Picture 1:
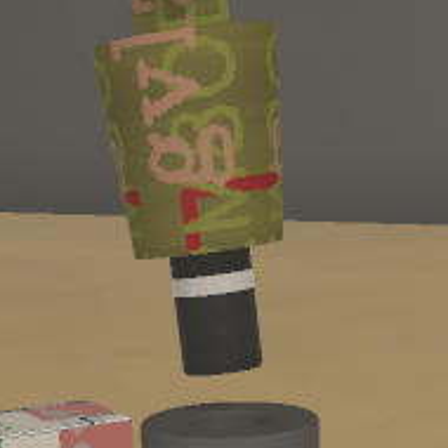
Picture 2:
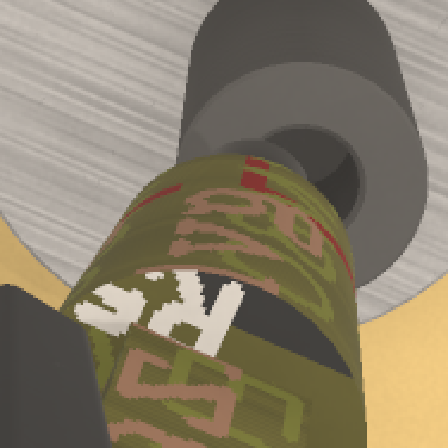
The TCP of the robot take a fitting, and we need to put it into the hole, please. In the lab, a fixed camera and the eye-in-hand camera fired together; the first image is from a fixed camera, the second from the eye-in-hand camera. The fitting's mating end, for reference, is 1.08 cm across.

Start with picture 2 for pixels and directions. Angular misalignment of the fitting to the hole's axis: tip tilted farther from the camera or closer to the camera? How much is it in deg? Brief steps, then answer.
If it were straight, the fitting would be seen about 19° from end-on
It's seen about 23° from end-on
Its rear end leans 23 - 19 = 4° farther from the camera, so its tip points closer to the camera
Answer: Closer, 4°
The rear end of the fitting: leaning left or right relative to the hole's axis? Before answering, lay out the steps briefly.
Tip at (252, 192)
30 mm back along its center line: (213, 341)
If it were straight, that would be at (251, 323)
The difference has a component of 39.8 px left
At about 13.3 px/mm, that's 39.8 / 13.3 = 3.0 mm
Its rear end leans asin(3.0 / 30) = 6° that way, so its tip points right
Answer: Left
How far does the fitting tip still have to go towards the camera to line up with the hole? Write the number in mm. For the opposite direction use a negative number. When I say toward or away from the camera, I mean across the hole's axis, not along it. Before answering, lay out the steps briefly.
Picture 2: tip at (252, 192), hole at (300, 185)
Picture 1: tip at (223, 369), hole at (229, 419)
Let g be the gap along the axis, d the offset away from picture 2's camera, and s the offset to the right in picture 2
s ≈ -4.5 mm
In picture 2 it looks 0.3 mm out along the axis: 0.32 g + 0.95 d + 0.04 s = 0.3
In picture 1 it looks 6.6 mm out along the axis: 0.98 g - 0.09 d - 0.19 s = 6.6
Solving: g = 5.7 mm, d = -1.4 mm
Answer: -1.4
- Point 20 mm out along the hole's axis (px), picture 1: (224, 268)
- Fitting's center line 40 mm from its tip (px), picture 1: (187, 64)
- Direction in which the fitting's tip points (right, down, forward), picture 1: [0.13, 0.97, 0.22]
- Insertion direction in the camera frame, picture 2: [0.06, -0.29, 0.95]
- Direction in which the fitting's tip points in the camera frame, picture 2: [0.16, -0.34, 0.93]
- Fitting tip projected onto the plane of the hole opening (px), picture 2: (252, 172)
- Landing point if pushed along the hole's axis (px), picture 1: (224, 411)
